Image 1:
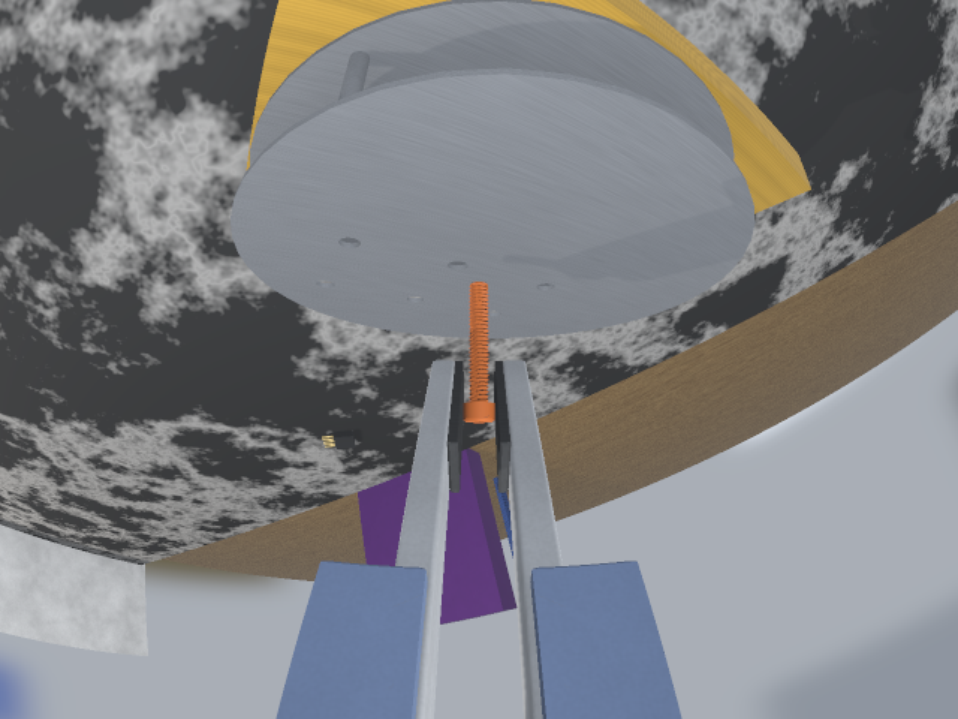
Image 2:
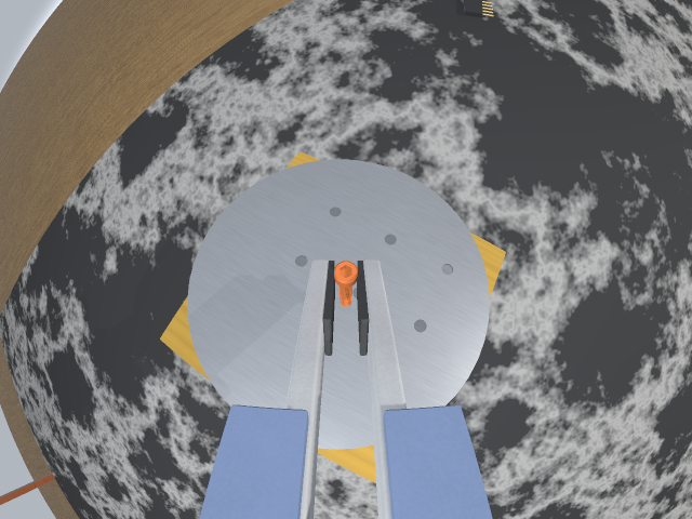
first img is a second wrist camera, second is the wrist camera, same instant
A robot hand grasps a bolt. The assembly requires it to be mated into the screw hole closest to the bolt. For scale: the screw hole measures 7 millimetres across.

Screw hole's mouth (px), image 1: [457, 265]
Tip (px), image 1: [478, 284]
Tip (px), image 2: [346, 301]
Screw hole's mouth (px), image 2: [359, 293]
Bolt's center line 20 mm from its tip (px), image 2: [346, 289]
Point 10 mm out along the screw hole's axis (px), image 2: [360, 287]
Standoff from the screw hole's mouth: 10 mm
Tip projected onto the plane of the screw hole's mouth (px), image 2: [346, 306]
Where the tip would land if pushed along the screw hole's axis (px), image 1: [478, 255]
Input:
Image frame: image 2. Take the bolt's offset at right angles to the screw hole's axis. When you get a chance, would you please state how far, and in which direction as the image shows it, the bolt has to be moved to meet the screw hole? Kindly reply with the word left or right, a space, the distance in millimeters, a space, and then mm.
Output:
right 7 mm
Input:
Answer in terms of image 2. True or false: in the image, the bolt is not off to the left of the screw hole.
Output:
False
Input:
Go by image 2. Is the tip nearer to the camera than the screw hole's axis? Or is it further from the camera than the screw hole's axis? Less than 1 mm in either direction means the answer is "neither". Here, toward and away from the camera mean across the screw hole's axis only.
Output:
Nearer
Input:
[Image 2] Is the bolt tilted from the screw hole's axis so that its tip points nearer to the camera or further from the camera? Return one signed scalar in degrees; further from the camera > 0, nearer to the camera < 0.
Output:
0
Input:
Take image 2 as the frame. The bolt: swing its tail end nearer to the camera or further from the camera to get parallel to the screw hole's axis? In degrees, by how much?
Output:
0°
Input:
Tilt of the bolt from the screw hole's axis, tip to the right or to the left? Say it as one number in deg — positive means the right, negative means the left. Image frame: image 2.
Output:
0
